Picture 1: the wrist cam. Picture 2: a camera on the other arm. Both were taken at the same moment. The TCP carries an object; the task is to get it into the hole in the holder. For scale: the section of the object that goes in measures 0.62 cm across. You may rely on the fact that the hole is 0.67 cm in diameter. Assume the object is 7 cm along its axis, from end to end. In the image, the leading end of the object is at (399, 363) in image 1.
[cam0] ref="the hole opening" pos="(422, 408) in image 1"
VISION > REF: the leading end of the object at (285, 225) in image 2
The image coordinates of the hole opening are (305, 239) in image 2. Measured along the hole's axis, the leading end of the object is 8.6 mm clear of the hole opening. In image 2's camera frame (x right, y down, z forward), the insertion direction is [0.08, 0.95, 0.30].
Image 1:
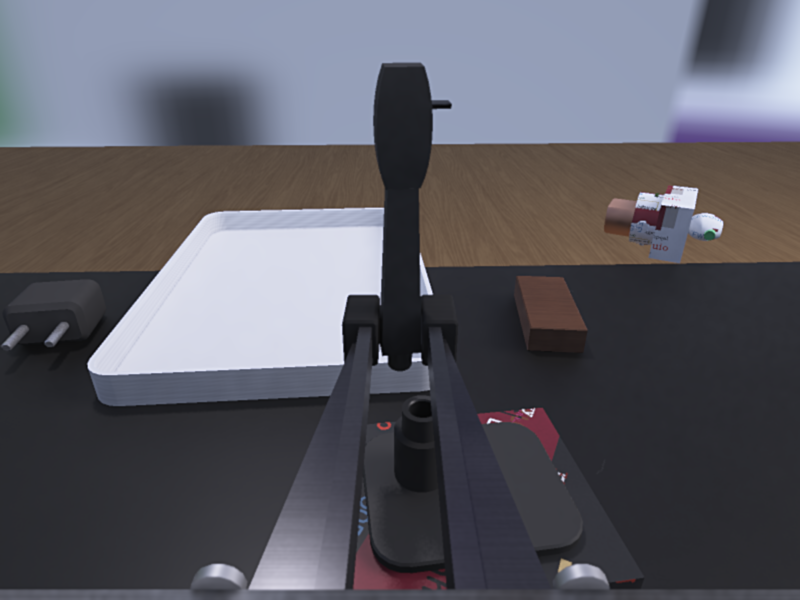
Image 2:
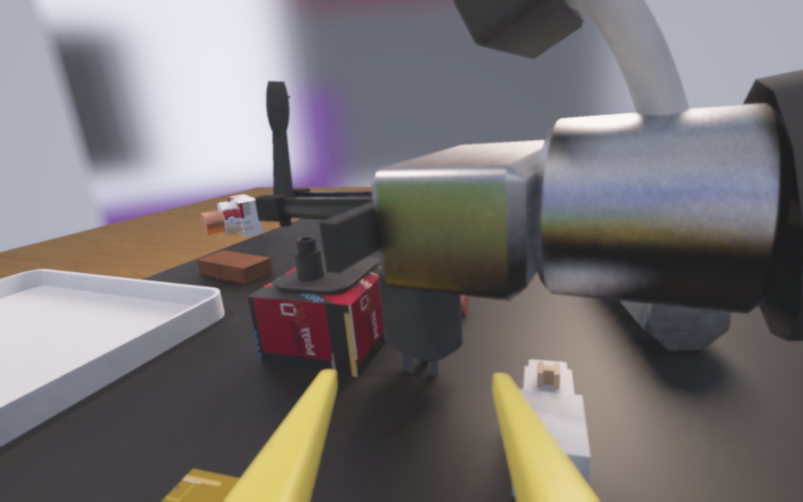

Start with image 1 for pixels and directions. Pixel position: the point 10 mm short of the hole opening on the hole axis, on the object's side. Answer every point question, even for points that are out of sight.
(423, 375)
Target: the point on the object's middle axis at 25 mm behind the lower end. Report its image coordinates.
(400, 279)
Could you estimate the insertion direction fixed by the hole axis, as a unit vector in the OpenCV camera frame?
[0.00, 0.89, 0.46]
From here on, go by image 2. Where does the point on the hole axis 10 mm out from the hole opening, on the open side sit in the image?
(302, 220)
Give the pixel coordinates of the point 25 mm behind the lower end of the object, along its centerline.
(282, 177)
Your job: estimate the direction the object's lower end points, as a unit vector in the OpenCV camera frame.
[-0.03, 0.94, 0.34]
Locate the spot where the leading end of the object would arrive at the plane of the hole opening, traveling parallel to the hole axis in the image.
(288, 241)
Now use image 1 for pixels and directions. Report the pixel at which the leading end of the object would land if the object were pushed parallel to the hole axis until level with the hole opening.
(399, 391)
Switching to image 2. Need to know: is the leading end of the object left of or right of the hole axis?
Left
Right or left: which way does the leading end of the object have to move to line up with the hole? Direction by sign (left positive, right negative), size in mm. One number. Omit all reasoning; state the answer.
-8.9
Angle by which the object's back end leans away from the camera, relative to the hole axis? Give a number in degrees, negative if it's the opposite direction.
-4.2
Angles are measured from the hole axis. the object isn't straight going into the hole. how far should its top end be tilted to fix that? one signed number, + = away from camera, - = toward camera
+4.2°
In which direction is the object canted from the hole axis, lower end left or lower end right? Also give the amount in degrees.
5.2 deg left
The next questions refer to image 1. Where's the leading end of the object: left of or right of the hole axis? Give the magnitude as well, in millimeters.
5.8 mm left
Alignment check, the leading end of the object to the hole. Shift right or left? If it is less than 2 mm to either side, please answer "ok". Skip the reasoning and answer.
Right
